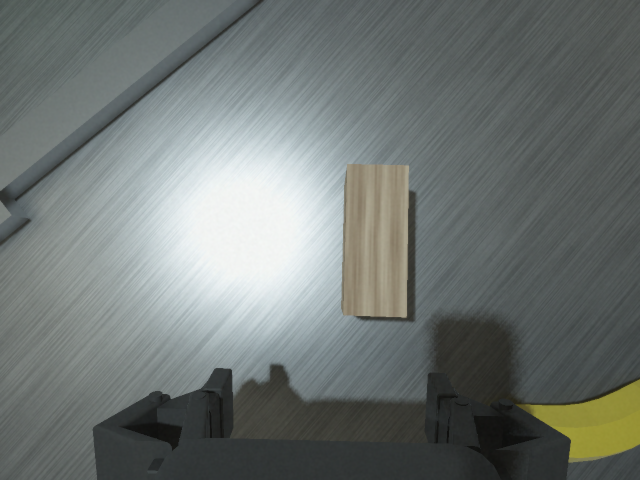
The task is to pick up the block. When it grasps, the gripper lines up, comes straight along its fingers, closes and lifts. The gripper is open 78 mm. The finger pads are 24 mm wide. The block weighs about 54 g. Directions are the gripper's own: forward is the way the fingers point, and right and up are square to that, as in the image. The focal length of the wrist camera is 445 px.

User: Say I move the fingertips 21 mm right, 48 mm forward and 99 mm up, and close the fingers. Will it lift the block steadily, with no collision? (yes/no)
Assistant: yes

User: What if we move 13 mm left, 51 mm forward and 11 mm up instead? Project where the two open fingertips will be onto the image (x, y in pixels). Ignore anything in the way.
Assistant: (229, 326) and (381, 329)

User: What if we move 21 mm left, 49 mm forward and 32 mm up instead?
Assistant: (211, 288) and (366, 291)

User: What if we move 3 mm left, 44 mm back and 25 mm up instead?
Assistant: (188, 399) and (451, 405)

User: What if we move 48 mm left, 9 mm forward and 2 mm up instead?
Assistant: (125, 382) and (307, 386)

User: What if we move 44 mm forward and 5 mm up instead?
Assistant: (252, 343) and (408, 346)

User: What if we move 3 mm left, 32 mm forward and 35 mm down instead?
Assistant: (242, 430) and (401, 433)
